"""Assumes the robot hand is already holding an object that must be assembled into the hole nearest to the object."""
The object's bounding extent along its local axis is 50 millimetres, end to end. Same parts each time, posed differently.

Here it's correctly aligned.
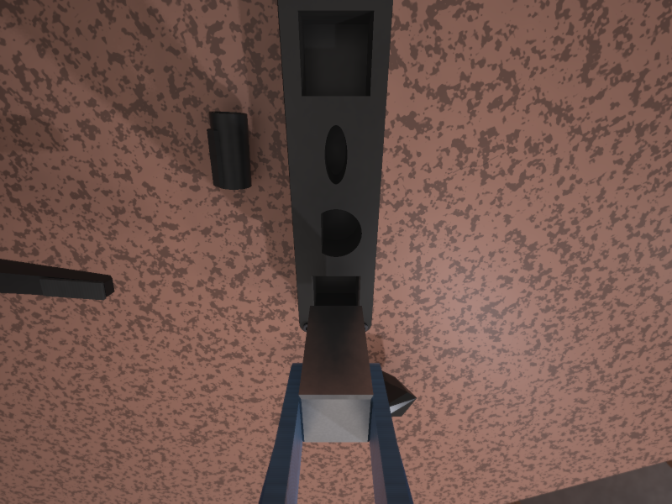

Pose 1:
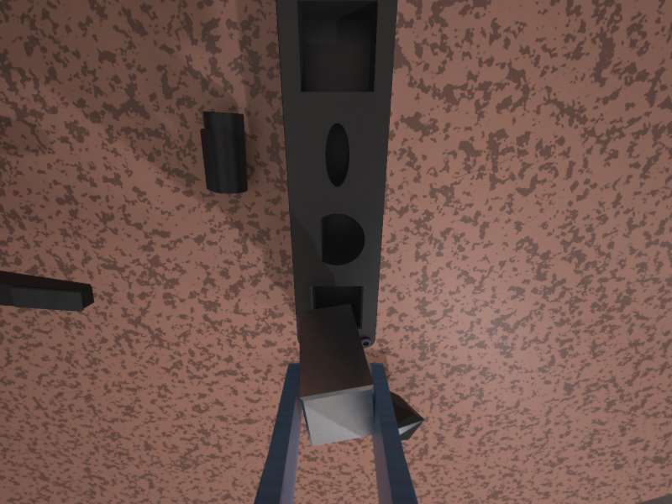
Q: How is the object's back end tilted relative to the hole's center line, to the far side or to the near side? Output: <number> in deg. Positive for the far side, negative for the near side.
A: 0
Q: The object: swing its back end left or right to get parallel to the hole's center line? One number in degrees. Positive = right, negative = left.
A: -7
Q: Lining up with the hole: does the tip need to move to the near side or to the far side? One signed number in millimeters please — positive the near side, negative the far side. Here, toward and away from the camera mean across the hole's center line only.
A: +3.3
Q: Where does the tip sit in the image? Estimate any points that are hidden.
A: (327, 327)
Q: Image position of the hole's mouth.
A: (337, 308)
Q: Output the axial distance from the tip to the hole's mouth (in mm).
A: 11.7 mm

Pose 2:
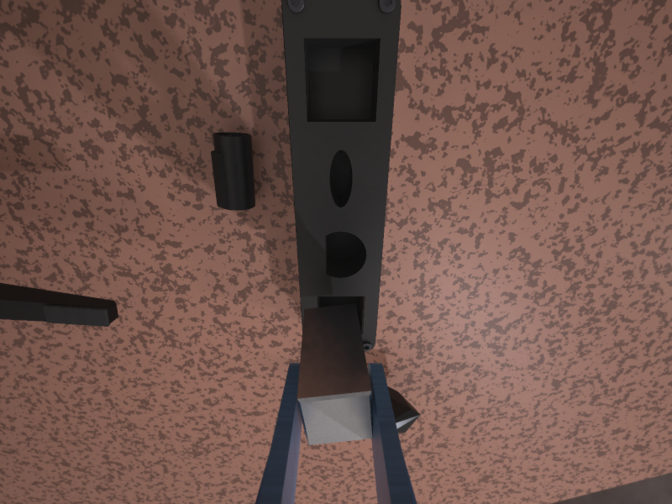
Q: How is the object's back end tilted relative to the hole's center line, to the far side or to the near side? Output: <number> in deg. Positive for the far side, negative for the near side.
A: 0
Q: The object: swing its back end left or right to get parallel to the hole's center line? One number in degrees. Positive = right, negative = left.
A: -3
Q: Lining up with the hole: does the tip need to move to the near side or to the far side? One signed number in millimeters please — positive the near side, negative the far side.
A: -9.5
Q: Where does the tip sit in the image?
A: (332, 325)
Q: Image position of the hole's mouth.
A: (340, 316)
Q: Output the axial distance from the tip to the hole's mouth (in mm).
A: 19.2 mm

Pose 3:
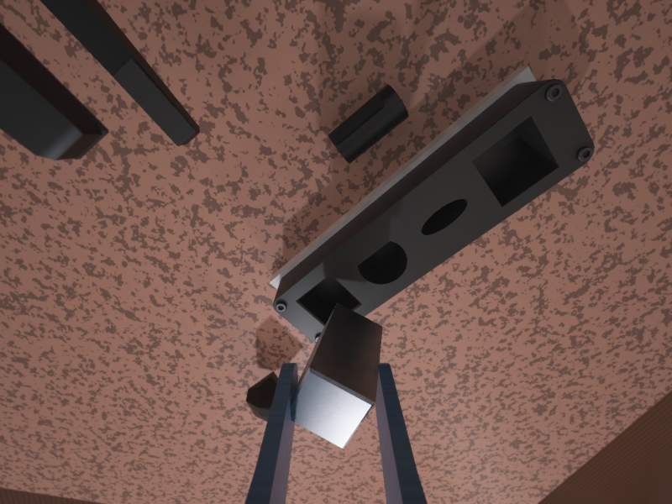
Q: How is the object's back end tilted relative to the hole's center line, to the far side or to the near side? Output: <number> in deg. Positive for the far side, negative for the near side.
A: -10
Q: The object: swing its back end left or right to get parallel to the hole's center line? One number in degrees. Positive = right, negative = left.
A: +11
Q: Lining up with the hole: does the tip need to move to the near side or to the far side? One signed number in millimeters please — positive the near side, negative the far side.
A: +1.0
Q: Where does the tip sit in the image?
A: (349, 332)
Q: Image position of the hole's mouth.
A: (329, 302)
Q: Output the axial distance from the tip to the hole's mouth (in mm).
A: 24.0 mm

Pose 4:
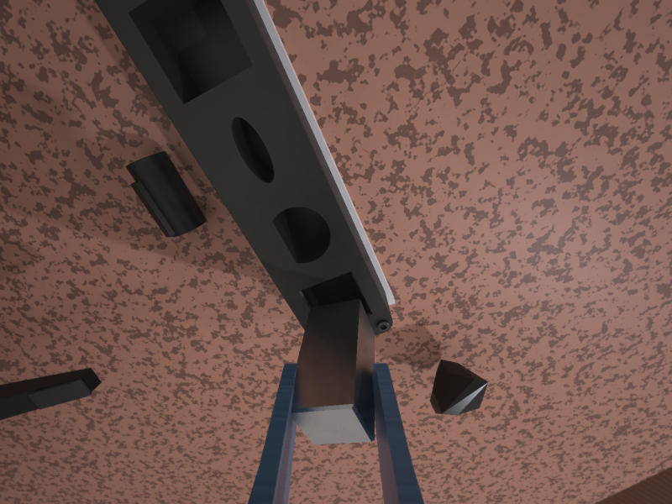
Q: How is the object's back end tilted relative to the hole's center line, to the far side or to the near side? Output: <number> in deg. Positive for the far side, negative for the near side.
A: +8
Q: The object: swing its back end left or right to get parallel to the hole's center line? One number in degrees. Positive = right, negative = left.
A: +6
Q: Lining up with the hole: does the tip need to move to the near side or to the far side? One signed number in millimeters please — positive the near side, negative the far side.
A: +7.9
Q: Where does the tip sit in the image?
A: (343, 319)
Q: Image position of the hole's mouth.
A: (336, 302)
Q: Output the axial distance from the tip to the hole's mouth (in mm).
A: 3.1 mm

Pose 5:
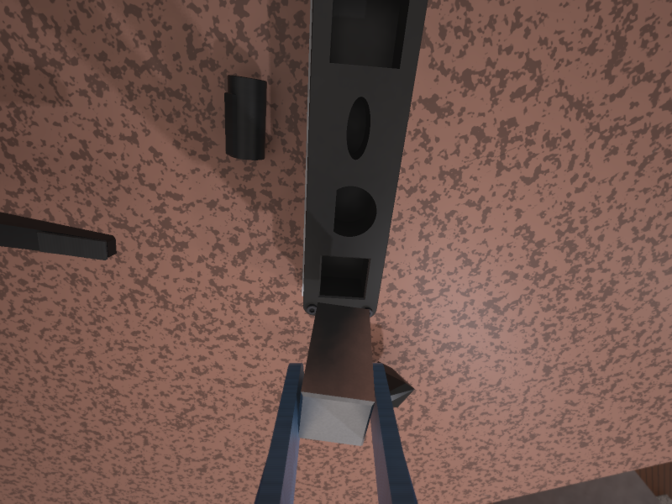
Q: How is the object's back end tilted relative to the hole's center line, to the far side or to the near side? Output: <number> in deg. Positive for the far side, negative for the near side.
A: +1
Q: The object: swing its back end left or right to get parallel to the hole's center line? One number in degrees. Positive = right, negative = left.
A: +3
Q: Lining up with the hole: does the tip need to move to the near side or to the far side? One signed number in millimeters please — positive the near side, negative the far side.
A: +10.8
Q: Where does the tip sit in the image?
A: (340, 324)
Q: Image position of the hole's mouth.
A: (343, 278)
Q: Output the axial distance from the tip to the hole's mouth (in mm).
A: 26.0 mm

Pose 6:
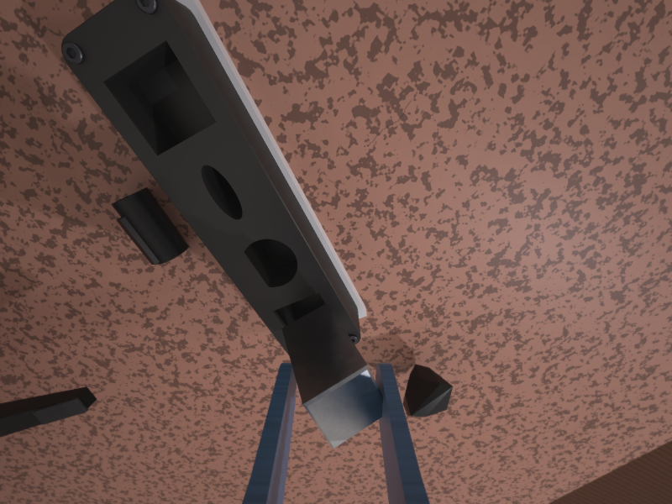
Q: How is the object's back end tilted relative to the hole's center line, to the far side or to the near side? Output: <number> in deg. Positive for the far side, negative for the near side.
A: -12
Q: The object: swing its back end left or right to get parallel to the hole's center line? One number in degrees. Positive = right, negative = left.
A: -16
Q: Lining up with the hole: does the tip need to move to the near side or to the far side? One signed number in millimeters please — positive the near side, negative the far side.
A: -1.9
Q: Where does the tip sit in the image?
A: (314, 333)
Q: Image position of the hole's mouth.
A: (307, 320)
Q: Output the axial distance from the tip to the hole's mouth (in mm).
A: 11.4 mm

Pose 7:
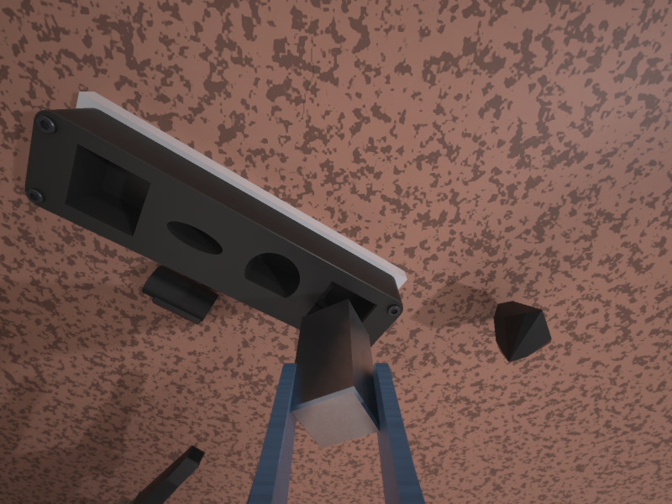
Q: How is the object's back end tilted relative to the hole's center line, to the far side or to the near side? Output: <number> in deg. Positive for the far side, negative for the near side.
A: -1
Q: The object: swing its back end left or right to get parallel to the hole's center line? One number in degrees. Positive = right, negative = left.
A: -1
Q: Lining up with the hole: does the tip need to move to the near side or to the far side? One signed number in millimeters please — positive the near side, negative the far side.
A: +3.3
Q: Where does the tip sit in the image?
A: (336, 325)
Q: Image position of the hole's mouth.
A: (340, 311)
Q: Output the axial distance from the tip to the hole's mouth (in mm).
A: 6.4 mm
